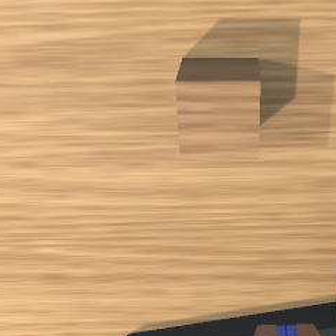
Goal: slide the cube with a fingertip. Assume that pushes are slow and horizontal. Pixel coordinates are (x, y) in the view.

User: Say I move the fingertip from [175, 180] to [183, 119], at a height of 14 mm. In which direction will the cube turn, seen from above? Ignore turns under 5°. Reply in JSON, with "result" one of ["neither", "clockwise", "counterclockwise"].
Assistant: {"result": "clockwise"}
